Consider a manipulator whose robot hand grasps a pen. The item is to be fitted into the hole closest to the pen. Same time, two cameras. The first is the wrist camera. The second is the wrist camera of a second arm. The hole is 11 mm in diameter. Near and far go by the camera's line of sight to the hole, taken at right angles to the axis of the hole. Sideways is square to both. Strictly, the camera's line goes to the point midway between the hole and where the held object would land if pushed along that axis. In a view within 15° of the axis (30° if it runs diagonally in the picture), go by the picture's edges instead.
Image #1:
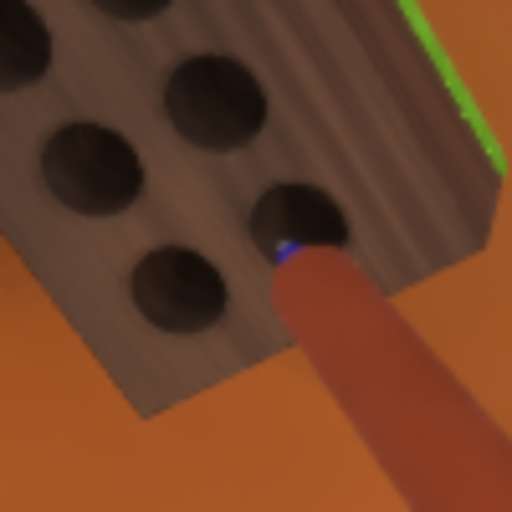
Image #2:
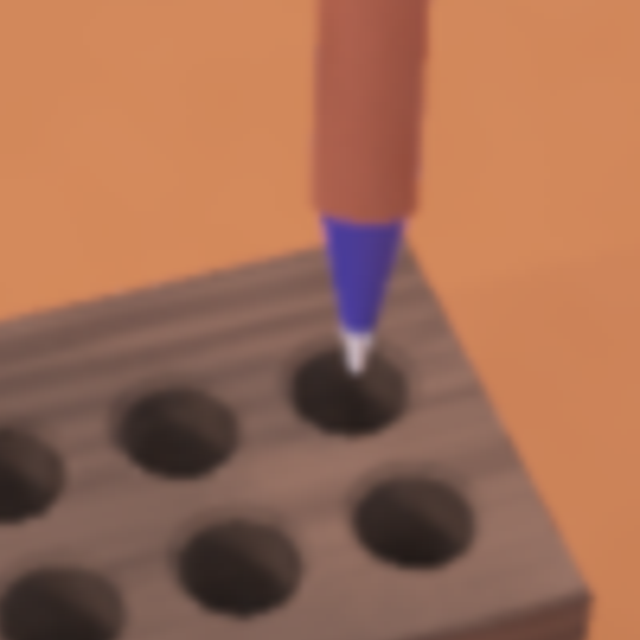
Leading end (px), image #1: [283, 246]
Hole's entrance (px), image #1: [296, 232]
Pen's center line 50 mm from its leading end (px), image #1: [409, 408]
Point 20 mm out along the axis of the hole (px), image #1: [259, 300]
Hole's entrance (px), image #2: [350, 384]
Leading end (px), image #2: [356, 369]
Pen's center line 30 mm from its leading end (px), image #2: [371, 47]
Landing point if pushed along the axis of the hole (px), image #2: [355, 392]
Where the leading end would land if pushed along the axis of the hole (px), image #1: [289, 236]

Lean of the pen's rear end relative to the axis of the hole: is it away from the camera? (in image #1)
No

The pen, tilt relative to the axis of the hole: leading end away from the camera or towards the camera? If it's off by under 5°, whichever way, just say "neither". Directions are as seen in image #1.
Away

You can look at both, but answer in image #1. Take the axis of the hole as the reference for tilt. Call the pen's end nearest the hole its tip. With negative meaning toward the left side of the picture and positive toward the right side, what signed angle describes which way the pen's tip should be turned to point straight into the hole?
+18.4°

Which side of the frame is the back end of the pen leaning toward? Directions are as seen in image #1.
Right

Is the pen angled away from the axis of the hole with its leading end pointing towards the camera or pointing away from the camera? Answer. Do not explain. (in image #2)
Towards

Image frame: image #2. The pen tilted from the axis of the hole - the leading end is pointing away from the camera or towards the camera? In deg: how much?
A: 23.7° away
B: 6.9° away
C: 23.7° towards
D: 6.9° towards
C
